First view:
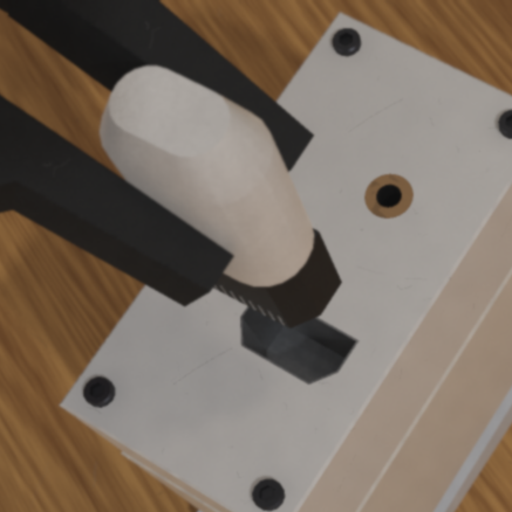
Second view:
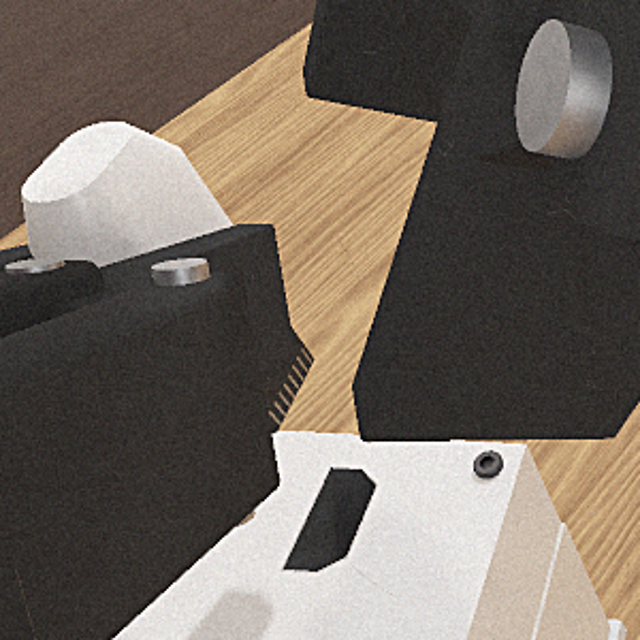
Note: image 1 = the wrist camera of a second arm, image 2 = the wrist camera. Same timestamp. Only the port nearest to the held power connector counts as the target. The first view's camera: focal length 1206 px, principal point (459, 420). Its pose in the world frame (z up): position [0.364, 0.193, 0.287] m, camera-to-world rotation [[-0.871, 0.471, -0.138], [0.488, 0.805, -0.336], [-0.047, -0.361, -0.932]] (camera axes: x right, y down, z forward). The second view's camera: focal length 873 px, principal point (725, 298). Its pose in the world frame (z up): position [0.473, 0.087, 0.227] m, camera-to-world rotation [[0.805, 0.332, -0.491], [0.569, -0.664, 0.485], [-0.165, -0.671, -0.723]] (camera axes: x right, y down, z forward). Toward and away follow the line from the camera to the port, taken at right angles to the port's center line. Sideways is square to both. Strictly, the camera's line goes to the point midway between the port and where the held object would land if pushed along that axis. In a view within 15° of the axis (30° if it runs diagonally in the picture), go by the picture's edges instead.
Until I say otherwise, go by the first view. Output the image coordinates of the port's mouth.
(292, 338)
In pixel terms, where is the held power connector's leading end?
(269, 281)
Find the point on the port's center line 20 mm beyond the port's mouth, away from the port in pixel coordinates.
(263, 294)
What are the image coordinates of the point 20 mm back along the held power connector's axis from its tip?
(233, 220)
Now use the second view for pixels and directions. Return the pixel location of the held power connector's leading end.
(268, 394)
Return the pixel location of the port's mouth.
(334, 518)
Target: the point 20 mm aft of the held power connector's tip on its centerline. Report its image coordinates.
(200, 310)
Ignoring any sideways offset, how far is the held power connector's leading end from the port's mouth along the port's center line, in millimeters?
31.1 mm
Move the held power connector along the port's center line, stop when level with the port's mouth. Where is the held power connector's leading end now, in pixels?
(347, 494)
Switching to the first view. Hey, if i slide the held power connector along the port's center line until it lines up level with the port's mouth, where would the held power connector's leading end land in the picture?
(313, 353)
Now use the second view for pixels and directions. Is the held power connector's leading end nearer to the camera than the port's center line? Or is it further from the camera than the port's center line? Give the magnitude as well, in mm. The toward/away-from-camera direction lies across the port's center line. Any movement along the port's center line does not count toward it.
2.7 mm further
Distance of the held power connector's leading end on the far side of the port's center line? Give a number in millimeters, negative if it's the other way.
2.7
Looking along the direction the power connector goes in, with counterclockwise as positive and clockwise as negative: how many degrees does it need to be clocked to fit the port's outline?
-2°
